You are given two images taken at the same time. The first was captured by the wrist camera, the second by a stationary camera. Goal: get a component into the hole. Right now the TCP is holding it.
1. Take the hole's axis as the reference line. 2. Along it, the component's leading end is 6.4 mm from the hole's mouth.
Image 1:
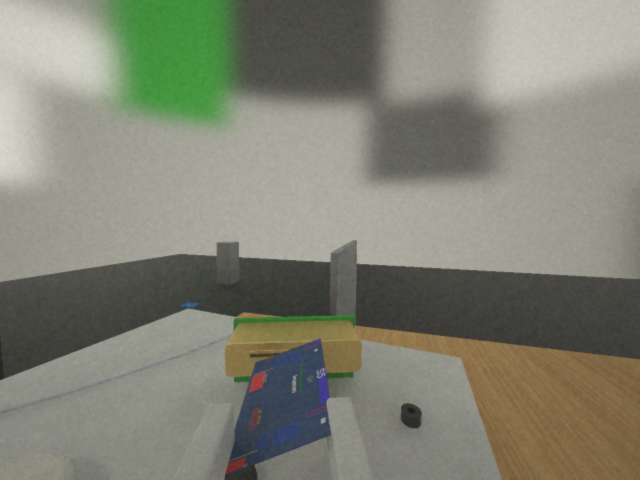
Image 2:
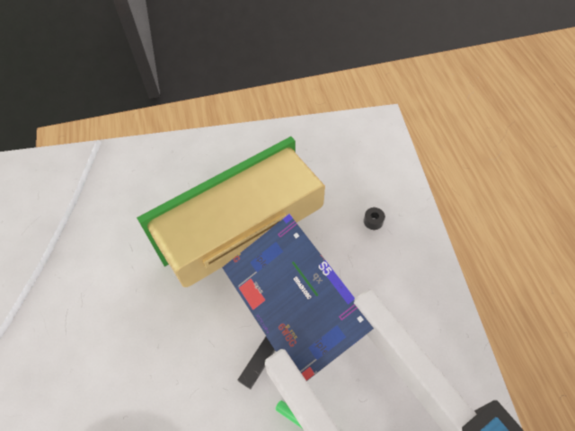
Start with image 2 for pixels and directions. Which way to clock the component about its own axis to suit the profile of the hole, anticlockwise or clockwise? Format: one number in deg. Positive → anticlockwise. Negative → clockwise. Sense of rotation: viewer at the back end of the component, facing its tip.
-20
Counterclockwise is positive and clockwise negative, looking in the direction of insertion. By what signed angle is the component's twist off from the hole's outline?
+20°
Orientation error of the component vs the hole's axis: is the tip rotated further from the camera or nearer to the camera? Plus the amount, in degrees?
1° nearer
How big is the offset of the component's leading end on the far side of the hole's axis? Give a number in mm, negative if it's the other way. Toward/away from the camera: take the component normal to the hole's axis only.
-6
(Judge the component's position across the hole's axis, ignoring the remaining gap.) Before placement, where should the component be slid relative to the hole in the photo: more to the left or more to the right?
It should be slid more to the left.
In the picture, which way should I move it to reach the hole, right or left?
left
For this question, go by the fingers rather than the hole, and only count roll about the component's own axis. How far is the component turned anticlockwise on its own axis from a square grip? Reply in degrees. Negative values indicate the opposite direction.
20
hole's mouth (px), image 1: [284, 354]
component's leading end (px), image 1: [288, 350]
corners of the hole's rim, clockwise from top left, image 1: [249, 354], [319, 351], [319, 355], [249, 357]
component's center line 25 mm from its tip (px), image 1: [286, 370]
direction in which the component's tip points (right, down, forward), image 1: [-0.07, -0.10, 0.99]
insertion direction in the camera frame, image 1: [-0.09, -0.08, 0.99]
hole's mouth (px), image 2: [247, 241]
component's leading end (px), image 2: [255, 240]
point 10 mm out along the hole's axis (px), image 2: [255, 252]
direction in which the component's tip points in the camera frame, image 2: [-0.56, -0.71, 0.43]
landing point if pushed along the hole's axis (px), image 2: [250, 233]
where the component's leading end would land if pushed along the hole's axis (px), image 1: [288, 346]
